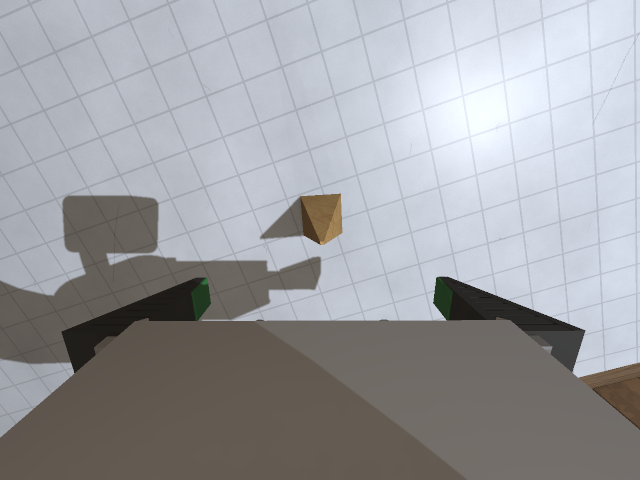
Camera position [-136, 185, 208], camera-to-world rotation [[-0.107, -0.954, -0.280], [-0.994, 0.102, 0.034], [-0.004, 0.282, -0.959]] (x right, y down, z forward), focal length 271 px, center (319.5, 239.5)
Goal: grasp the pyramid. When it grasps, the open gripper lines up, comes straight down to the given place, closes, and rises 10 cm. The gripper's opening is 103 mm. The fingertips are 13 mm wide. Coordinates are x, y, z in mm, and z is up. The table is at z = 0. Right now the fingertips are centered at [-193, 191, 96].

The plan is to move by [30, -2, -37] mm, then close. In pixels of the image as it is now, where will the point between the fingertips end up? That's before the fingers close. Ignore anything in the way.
[318, 211]

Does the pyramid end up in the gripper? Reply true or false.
false

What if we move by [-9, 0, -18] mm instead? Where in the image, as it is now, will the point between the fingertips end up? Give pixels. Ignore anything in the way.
[323, 289]

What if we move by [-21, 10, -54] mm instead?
[309, 282]

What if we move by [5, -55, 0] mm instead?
[444, 269]

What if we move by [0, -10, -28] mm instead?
[339, 265]
